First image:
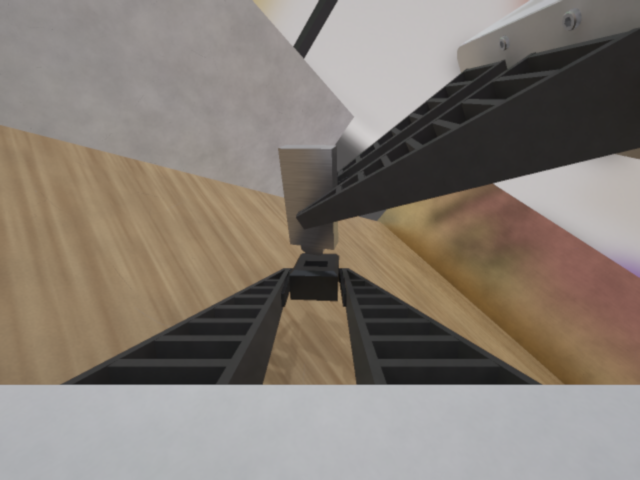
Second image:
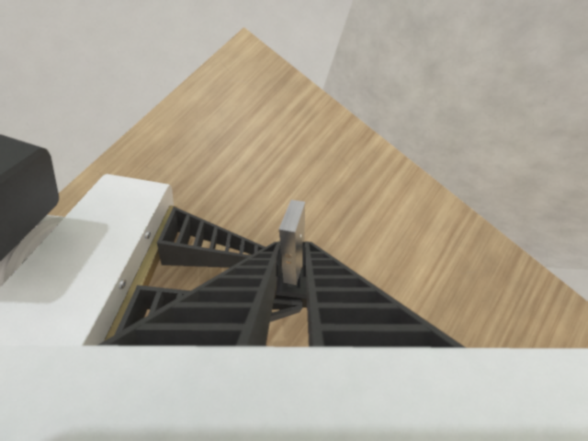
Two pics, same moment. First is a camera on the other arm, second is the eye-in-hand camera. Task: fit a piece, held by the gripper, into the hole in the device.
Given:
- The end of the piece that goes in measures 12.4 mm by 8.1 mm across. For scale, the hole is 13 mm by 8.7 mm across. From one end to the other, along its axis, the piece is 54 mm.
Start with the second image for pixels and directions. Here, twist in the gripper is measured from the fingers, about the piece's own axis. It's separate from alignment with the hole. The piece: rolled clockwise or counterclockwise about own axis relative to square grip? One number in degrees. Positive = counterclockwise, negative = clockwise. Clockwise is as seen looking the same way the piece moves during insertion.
-12.8
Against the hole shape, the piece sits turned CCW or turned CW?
CW
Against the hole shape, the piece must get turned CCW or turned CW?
CCW
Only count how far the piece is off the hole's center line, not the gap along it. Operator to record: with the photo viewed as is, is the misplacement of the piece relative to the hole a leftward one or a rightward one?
Leftward
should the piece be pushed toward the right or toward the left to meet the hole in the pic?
toward the right
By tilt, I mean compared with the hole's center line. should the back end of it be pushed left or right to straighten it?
right
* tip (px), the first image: (314, 252)
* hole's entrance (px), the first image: (316, 263)
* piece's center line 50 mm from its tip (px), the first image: (308, 157)
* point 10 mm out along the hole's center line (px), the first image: (315, 246)
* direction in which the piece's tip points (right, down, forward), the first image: [0.04, 0.87, 0.48]
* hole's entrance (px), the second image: (294, 279)
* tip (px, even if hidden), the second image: (294, 272)
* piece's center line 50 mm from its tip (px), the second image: (293, 220)
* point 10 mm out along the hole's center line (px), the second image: (297, 271)
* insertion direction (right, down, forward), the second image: [-0.24, 0.70, 0.67]
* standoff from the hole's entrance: 7.3 mm
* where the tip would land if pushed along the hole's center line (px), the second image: (292, 278)
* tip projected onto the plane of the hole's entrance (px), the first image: (315, 264)
